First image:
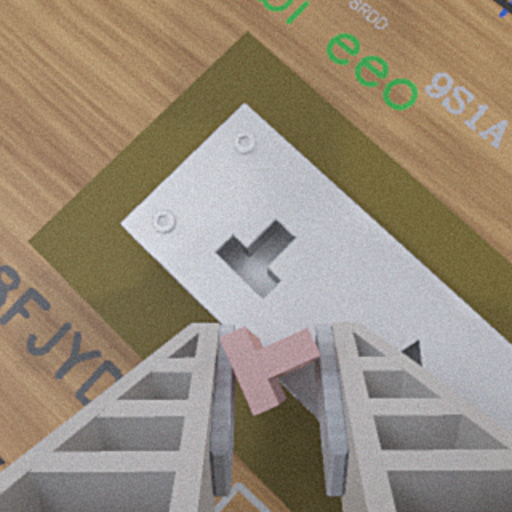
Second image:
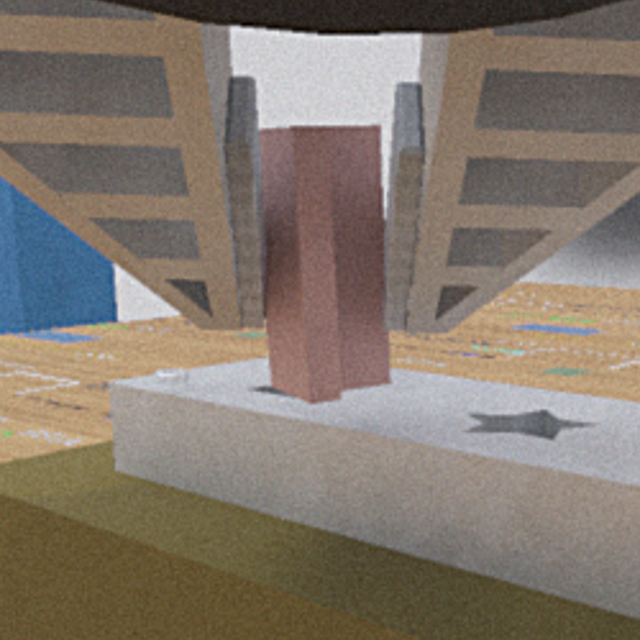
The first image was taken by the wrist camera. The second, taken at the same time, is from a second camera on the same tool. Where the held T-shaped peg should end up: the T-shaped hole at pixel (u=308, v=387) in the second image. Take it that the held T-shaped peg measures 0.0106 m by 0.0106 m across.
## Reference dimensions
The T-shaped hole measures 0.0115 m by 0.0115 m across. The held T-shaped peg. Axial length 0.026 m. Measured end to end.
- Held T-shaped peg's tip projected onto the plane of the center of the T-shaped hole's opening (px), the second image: [337, 420]

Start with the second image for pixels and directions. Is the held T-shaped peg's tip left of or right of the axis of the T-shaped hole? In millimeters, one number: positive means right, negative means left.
+3.2

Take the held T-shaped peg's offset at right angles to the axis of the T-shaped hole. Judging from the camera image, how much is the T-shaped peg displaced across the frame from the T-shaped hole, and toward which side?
3.2 mm toward the right

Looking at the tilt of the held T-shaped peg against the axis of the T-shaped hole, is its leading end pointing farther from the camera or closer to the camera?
Farther
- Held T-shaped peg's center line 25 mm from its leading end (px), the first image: [275, 358]
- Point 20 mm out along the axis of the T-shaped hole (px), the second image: [304, 217]
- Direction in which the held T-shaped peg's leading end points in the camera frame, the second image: [0.03, 0.95, 0.31]
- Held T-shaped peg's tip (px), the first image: [283, 363]

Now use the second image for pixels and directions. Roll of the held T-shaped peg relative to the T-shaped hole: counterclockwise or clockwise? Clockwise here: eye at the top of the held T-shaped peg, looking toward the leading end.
Clockwise
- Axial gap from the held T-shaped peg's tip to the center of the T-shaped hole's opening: 3.4 mm
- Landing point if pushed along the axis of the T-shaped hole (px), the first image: [283, 364]
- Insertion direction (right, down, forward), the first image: [0.04, 0.17, 0.98]

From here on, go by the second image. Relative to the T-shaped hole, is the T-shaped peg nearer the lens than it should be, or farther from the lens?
Nearer

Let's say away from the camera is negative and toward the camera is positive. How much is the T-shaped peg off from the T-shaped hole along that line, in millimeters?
+19.5 mm

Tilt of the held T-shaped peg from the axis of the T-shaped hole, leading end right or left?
Right
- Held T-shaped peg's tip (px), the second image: [337, 387]
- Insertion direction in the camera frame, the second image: [0.00, 0.96, 0.27]
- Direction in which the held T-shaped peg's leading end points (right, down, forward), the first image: [0.08, 0.14, 0.99]
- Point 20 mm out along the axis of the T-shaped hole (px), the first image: [257, 219]
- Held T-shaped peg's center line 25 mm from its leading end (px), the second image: [323, 132]
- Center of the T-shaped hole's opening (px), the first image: [262, 251]

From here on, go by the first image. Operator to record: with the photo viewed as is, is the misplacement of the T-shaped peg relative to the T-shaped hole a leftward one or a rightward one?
Rightward

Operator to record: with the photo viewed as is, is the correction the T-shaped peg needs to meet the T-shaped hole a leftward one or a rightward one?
Leftward
